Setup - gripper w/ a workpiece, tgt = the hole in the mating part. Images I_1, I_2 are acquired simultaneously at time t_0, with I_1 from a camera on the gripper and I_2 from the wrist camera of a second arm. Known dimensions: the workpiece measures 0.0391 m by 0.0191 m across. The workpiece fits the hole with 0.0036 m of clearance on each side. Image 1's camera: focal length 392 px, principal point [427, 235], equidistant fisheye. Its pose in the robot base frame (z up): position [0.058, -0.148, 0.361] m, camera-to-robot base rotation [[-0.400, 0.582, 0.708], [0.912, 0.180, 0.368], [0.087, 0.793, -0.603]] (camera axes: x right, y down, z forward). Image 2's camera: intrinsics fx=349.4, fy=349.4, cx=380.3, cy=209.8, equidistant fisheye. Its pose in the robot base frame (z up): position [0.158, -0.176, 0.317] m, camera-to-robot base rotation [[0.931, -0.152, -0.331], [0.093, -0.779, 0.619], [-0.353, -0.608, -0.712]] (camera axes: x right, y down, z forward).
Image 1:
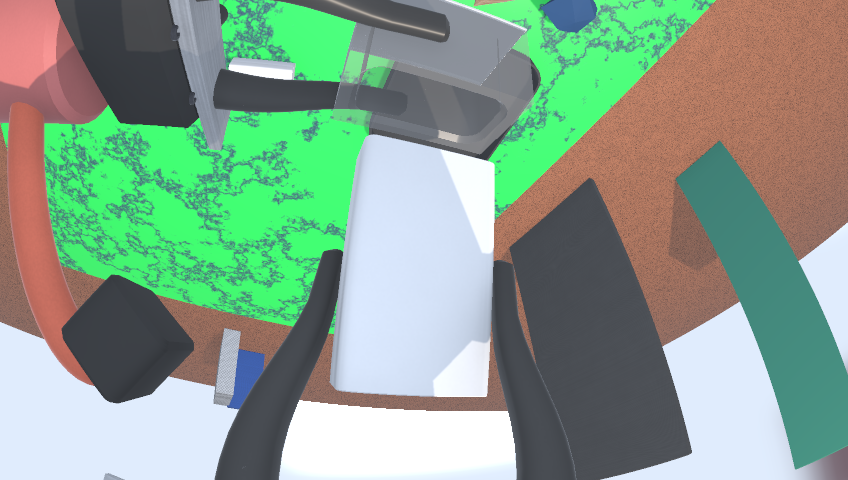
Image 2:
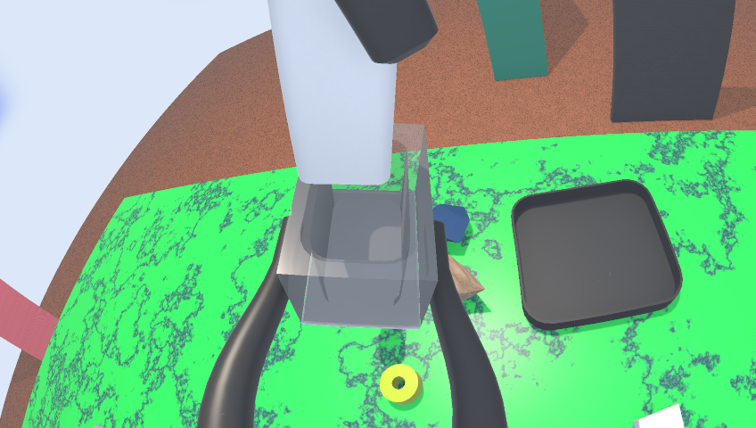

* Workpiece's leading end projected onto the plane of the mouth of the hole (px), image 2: [352, 184]
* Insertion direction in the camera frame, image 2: [-0.02, 0.62, 0.78]
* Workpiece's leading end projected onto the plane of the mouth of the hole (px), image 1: [429, 104]
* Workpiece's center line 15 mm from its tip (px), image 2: [347, 71]
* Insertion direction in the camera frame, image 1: [0.07, -0.95, 0.29]

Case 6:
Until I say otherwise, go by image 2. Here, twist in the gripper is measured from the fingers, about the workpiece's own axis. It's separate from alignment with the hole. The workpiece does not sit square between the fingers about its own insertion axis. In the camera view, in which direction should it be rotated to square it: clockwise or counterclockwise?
Counterclockwise
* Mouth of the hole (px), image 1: [426, 109]
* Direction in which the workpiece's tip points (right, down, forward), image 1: [0.07, -0.95, 0.29]
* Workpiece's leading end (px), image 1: [424, 161]
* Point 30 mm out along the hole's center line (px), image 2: [361, 95]
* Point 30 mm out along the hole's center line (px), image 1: [419, 192]
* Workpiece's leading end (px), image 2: [350, 125]
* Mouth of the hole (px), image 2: [363, 185]
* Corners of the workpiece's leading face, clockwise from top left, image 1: [367, 132], [498, 163], [470, 186], [355, 162]
